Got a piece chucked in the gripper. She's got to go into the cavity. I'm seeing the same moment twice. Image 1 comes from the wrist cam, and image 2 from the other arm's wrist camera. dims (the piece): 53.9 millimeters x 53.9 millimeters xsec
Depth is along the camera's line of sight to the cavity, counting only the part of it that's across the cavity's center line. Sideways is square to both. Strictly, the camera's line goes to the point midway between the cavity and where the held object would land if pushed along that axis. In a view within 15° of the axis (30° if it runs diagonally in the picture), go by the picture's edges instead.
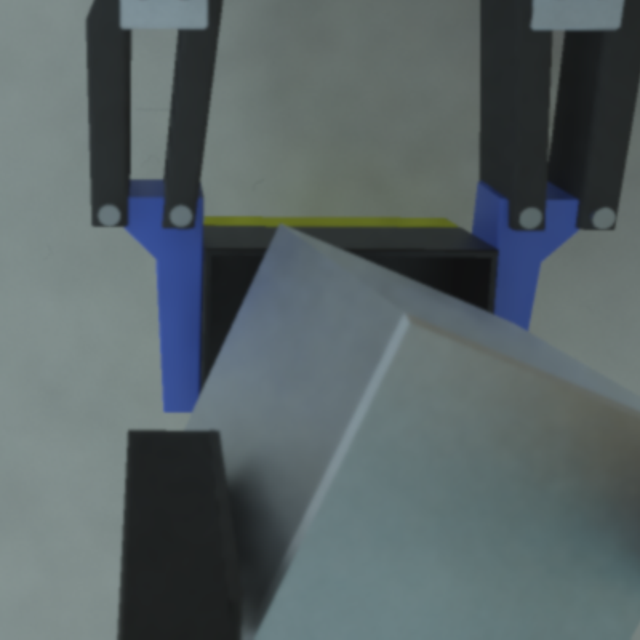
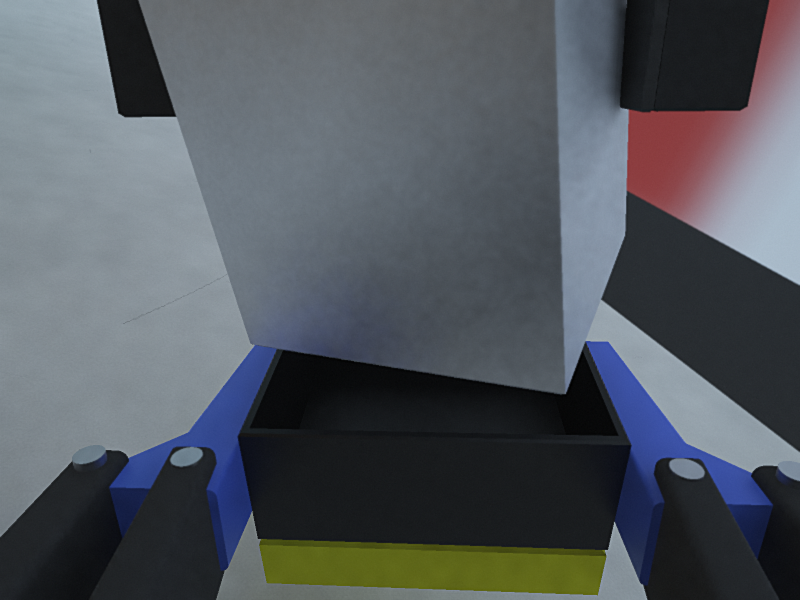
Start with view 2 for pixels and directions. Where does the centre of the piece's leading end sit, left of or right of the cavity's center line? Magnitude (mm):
Right, 3.9 mm
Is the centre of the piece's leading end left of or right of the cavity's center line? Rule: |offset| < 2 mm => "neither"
Right
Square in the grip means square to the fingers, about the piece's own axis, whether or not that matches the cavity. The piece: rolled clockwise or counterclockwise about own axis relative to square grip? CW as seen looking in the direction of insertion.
Clockwise
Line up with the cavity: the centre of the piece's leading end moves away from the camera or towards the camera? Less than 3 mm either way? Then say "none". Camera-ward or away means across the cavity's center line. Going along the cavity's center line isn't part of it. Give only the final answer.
Away
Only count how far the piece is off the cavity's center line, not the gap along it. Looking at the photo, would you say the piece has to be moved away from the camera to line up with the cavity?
Yes
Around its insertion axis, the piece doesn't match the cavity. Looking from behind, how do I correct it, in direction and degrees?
Counter-clockwise by 24°
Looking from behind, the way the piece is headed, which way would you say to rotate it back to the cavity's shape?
Counterclockwise.
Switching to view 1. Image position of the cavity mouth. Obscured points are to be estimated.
(344, 388)
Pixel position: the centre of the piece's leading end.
(339, 392)
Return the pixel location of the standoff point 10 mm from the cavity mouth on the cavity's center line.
(355, 406)
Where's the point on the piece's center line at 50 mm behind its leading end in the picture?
(453, 519)
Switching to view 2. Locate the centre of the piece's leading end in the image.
(452, 289)
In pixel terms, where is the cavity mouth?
(431, 335)
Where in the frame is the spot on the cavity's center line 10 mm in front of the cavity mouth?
(431, 292)
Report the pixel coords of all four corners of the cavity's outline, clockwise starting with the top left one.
(316, 273), (550, 274), (618, 436), (249, 428)
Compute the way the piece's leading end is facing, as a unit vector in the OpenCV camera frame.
[0.15, 0.88, 0.45]
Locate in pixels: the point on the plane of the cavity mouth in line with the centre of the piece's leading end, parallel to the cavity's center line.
(450, 346)
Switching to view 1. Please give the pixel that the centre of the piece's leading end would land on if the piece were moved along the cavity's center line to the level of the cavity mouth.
(327, 370)
